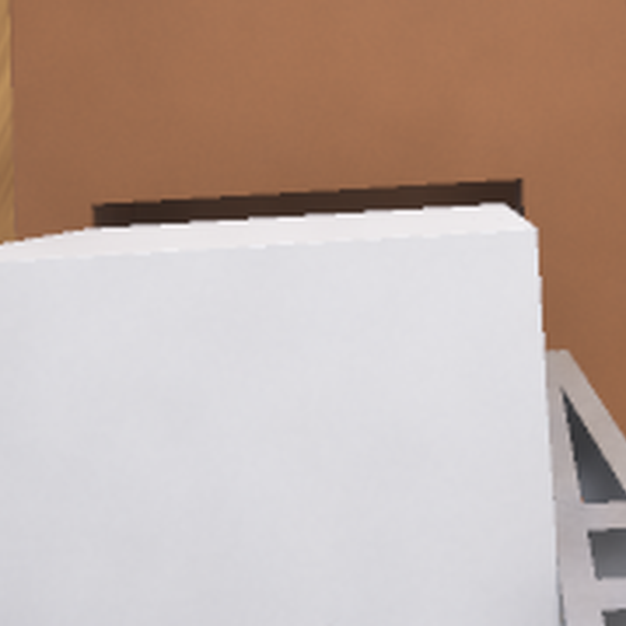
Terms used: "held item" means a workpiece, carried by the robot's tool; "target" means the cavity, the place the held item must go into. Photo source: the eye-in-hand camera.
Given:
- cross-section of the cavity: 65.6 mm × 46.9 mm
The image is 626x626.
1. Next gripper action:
It's lined up and straight, so slide it straight in.

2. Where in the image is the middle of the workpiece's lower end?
(303, 359)

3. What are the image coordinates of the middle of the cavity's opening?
(315, 347)

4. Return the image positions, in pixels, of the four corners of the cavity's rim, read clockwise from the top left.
(91, 204), (522, 178), (541, 491), (101, 521)

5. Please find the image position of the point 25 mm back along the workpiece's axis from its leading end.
(275, 397)

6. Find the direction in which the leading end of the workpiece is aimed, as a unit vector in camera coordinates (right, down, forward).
[-0.02, 0.08, 1.00]

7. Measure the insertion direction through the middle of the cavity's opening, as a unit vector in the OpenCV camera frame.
[-0.02, 0.08, 1.00]

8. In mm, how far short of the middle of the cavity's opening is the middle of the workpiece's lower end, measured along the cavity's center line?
Unclear from nearly end-on: about 4 to 22 mm. A side view would settle it.

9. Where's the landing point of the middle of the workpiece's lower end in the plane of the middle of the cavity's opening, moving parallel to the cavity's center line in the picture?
(313, 346)

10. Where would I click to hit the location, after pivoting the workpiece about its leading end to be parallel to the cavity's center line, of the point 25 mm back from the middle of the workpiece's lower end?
(274, 397)

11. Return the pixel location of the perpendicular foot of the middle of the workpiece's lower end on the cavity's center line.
(305, 360)

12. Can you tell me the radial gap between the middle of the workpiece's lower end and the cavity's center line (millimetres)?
0.2 mm
